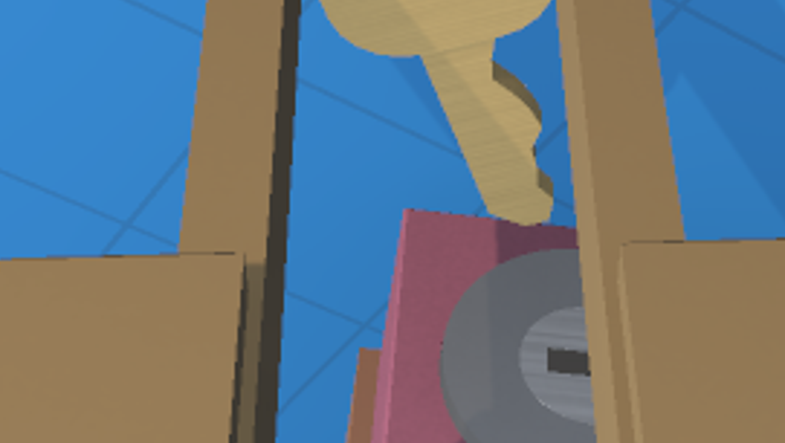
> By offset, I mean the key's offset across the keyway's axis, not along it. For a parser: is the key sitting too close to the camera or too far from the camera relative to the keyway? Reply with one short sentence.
It is too far from the camera.
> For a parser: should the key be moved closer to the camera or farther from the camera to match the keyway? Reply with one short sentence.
It should be moved closer to the camera.
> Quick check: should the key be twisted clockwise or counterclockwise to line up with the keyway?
clockwise
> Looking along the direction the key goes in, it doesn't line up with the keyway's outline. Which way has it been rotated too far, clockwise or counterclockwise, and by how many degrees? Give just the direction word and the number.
counterclockwise 4
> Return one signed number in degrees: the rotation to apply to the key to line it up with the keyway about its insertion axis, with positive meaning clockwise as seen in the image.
4
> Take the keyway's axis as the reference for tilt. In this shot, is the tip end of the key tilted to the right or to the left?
It's tilted to the right.
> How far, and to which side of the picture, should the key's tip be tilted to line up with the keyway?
23° to the left
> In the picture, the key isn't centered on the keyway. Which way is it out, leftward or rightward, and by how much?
Leftward, 9.0 mm
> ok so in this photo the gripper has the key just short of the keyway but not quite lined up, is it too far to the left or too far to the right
too far to the left
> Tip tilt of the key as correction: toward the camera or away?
As correction, the tip should be tilted 6° toward the camera.
